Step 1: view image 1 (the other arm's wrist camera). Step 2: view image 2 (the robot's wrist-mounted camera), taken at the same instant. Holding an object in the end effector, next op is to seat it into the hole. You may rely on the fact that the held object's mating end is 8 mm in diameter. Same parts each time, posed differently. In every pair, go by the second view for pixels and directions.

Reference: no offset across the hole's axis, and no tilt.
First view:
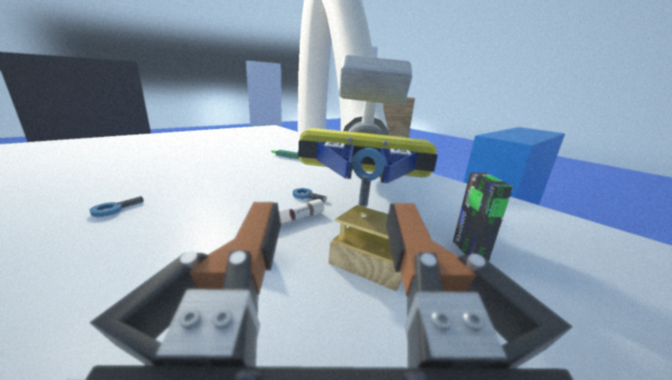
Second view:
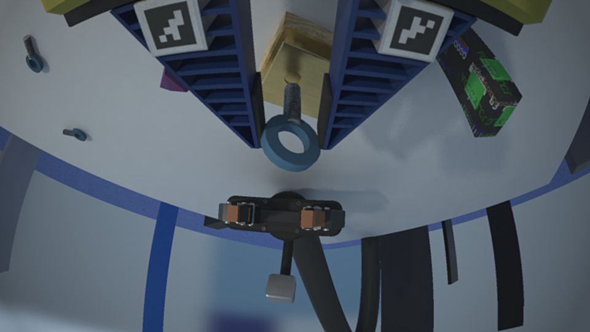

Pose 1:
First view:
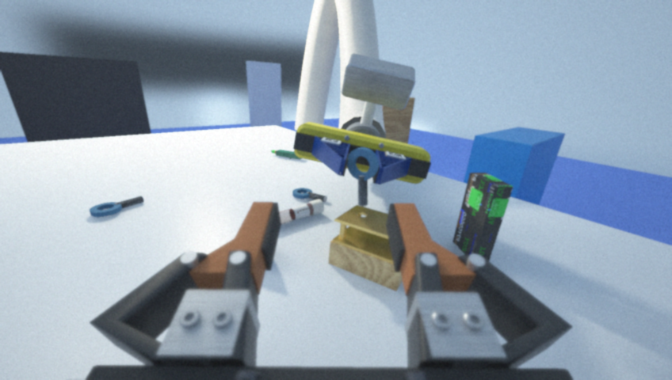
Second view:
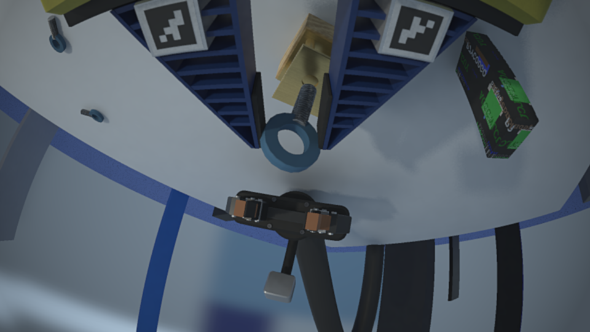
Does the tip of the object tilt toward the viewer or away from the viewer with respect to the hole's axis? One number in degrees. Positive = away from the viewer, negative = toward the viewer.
-1
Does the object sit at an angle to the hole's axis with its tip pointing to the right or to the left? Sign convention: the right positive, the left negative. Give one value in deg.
+7
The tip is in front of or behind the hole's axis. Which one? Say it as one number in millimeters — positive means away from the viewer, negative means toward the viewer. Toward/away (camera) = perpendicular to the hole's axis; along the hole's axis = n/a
-1.3
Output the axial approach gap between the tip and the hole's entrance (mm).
7.9

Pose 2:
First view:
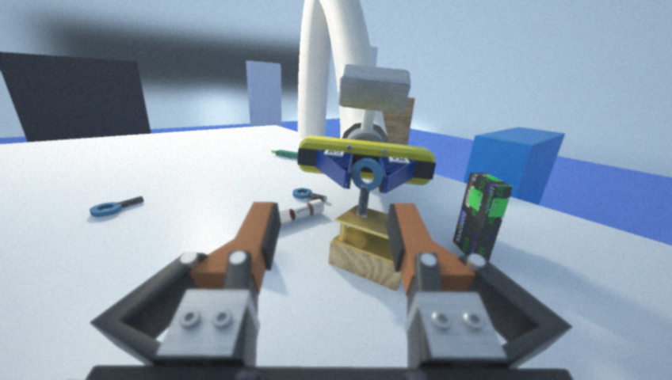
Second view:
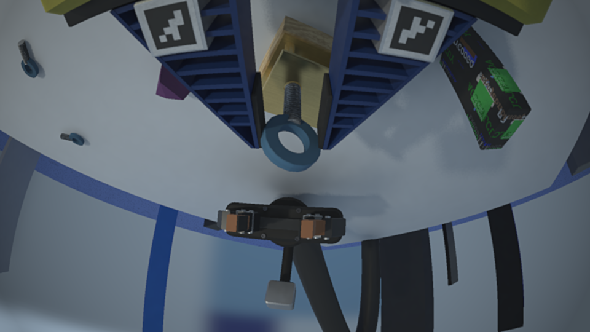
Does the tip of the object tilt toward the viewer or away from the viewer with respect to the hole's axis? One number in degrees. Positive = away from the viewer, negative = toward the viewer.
0
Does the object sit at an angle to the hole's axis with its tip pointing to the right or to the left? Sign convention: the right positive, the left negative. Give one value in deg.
0
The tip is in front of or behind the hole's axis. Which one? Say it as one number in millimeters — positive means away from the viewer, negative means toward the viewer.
+0.1
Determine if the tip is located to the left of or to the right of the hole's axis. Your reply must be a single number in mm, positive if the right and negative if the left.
0.0
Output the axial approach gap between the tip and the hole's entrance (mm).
0.2
